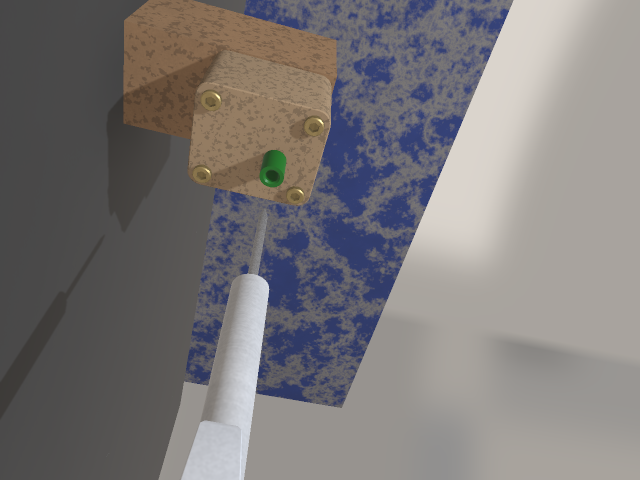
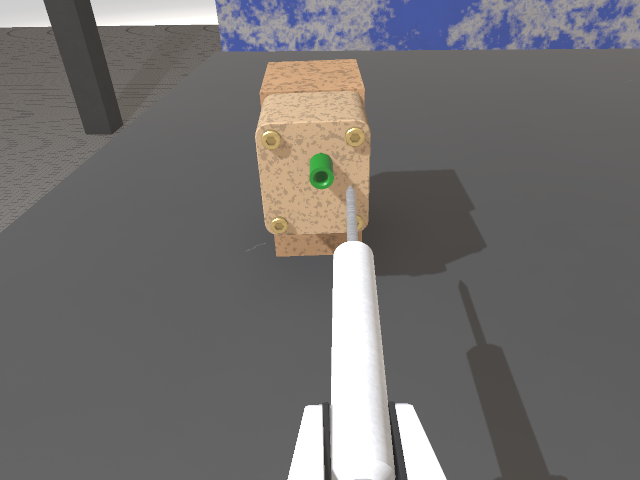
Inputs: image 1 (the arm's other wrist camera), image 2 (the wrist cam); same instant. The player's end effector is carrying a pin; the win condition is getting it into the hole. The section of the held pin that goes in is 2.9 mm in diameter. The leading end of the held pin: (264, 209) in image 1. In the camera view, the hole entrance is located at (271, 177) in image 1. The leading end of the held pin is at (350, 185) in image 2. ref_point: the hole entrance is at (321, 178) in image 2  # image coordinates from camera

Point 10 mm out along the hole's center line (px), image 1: (268, 193)
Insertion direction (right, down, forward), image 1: [0.02, -0.63, 0.78]
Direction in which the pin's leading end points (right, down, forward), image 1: [0.01, -0.59, 0.81]
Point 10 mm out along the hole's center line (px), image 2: (322, 192)
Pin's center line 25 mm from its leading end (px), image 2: (352, 227)
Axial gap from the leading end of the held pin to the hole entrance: 6.0 mm
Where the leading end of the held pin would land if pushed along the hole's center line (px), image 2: (349, 177)
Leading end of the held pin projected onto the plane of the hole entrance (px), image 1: (266, 199)
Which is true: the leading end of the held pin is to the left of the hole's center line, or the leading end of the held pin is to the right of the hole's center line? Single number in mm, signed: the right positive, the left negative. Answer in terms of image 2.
+9.1
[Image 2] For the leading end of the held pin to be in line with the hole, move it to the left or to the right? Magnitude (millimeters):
9.1 mm left
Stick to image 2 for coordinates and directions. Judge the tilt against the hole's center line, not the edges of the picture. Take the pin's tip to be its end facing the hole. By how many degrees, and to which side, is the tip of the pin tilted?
3° to the right
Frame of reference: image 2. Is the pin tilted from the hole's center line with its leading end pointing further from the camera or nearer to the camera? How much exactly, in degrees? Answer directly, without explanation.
0°
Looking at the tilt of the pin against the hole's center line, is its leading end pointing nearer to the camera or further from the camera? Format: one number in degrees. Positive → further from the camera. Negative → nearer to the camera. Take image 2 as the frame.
0
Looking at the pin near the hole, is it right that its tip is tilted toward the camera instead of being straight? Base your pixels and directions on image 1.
No
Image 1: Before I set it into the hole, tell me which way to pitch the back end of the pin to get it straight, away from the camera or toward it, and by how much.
Away from the camera by 3°
